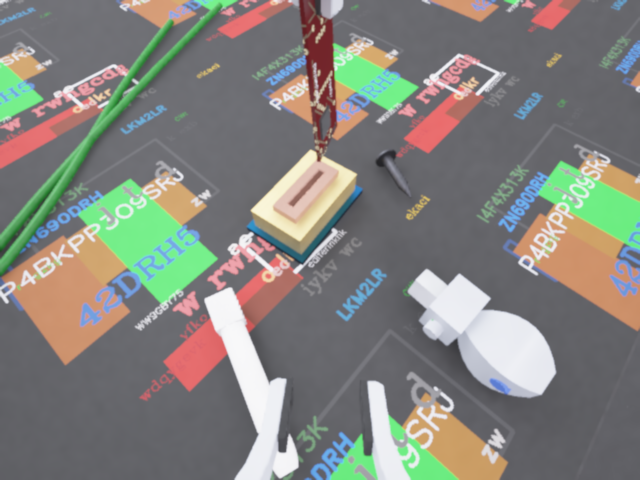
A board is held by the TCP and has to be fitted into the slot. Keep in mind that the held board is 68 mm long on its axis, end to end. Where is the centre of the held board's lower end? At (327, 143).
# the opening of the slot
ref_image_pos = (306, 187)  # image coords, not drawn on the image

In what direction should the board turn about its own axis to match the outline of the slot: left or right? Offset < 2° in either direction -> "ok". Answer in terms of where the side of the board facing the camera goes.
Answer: Left
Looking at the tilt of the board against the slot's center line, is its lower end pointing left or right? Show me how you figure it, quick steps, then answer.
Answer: Lower end at (327, 143)
50 mm back along its center line: (318, 29)
If it were straight, that would be at (329, 33)
The difference has a component of 10.8 px left
At about 2.99 px/mm, that's 10.8 / 2.99 = 3.6 mm
Its back end leans asin(3.6 / 50) = 4° that way, so its lower end points right
Answer: Right
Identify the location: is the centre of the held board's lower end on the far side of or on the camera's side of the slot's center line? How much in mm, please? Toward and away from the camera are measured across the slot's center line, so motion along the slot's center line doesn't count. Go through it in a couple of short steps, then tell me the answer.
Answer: Lower end at (327, 143), slot at (306, 187)
Gap along the axis ≈ 21.9 mm
Pushed straight in, it lands at (326, 175)
Its miss has a component of 11.5 px away from the camera
Scale that way ≈ 1.57 px/mm
Offset = 11.5 / 1.57 = 7.3 mm
Answer: Far side, 7.3 mm
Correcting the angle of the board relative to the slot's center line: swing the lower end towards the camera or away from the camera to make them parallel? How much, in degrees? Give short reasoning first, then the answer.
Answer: If it were straight, the board would be seen about 45° from end-on
It's seen about 48° from end-on
Its back end leans 48 - 45 = 3° away from the camera, so its lower end points towards the camera
Answer: Away, 3°
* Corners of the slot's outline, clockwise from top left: (319, 169), (324, 172), (293, 206), (287, 203)
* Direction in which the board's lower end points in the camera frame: [0.07, 0.56, 0.83]
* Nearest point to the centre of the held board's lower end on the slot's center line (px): (304, 155)
